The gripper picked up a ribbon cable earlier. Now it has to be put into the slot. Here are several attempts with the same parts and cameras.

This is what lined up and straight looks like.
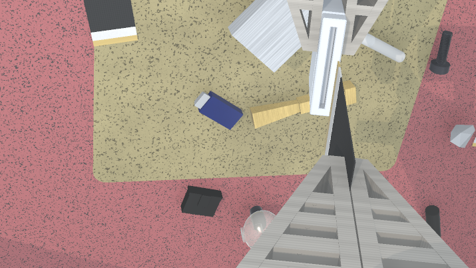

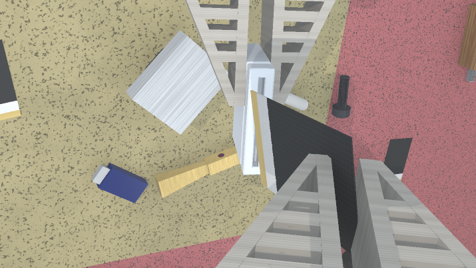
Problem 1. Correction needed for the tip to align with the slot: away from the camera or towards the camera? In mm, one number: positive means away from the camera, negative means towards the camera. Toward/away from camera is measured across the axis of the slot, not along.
1.0
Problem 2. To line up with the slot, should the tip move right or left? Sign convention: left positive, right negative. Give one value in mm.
-2.0
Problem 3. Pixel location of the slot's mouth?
(258, 124)
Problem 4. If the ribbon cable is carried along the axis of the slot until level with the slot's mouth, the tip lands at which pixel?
(251, 123)

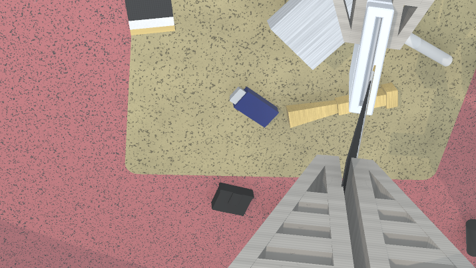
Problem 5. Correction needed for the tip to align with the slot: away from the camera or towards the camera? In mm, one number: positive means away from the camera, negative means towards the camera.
-8.1
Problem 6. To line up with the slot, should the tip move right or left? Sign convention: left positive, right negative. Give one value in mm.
-2.0
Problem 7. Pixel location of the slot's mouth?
(370, 64)
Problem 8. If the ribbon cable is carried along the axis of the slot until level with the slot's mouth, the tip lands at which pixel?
(365, 88)

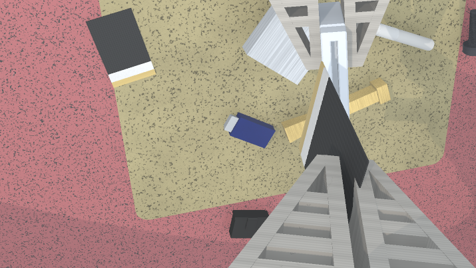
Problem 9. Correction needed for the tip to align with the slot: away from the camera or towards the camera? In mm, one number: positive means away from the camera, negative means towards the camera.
-0.2
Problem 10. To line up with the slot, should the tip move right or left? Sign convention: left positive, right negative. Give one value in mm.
-8.1
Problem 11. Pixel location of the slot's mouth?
(336, 87)
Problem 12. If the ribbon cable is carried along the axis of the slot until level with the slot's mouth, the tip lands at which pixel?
(309, 89)
